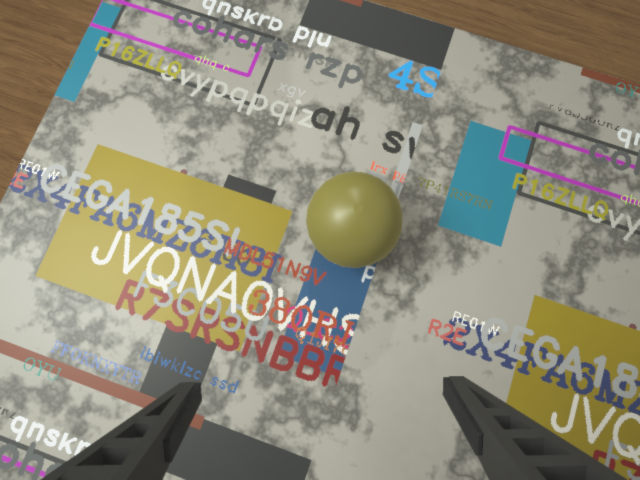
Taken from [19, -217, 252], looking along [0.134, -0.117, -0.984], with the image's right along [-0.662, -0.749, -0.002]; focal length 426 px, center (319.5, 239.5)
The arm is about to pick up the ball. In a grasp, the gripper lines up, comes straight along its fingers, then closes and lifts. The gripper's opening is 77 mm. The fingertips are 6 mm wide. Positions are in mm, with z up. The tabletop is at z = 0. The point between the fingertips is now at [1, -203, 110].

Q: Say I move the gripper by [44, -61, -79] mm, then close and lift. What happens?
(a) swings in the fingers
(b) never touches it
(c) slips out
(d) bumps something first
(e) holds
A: e

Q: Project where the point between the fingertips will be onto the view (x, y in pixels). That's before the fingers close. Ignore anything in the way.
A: [353, 219]

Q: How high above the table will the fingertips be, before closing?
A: 31 mm

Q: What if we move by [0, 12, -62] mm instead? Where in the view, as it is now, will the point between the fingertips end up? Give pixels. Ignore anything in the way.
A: [302, 384]

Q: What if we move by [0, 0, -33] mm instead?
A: [321, 374]

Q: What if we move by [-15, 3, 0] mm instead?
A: [347, 434]

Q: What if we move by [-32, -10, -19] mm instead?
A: [402, 431]

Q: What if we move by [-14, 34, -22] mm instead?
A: [276, 476]
